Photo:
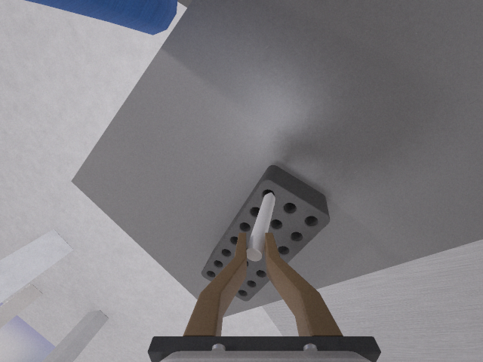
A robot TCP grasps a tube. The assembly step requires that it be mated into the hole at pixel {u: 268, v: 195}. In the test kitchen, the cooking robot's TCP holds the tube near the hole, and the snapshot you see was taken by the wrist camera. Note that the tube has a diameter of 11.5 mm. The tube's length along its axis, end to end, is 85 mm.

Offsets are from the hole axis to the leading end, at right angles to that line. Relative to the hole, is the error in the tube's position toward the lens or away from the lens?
Toward the lens

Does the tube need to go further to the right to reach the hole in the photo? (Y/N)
N

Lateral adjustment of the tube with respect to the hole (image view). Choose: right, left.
Left

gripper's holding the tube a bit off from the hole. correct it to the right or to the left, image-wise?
to the left
